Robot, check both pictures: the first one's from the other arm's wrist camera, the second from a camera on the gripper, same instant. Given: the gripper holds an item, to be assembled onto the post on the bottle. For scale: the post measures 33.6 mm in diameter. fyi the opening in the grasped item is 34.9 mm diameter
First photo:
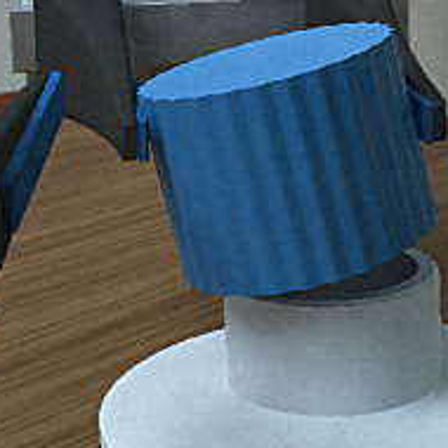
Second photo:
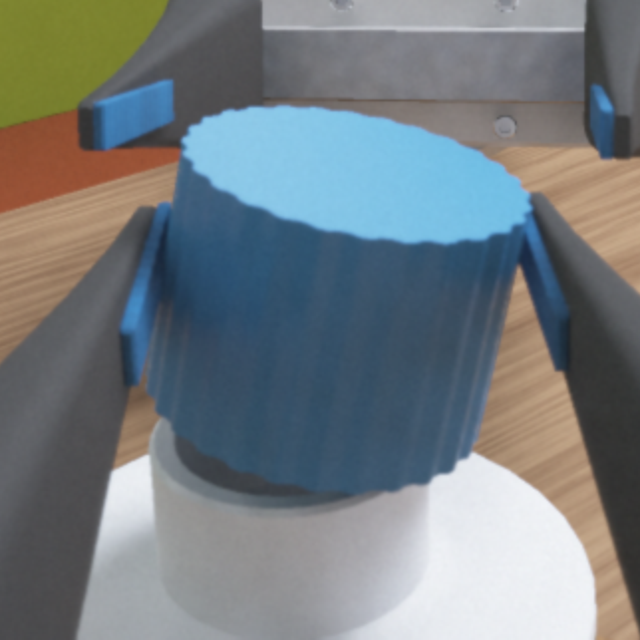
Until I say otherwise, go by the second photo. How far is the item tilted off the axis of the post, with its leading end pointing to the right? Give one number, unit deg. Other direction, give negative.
-12

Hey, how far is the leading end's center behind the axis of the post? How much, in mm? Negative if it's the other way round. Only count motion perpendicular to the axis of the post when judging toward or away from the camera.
0.2

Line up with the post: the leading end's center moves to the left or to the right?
Left

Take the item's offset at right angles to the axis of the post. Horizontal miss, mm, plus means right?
3.1 mm
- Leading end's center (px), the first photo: (310, 241)
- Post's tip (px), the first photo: (330, 266)
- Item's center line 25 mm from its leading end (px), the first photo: (271, 86)
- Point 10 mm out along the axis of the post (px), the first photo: (328, 203)
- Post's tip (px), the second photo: (288, 430)
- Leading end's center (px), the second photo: (313, 396)
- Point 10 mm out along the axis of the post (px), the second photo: (284, 355)
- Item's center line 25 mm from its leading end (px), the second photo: (350, 203)
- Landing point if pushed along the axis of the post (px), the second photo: (314, 428)
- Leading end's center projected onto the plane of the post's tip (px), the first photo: (311, 268)
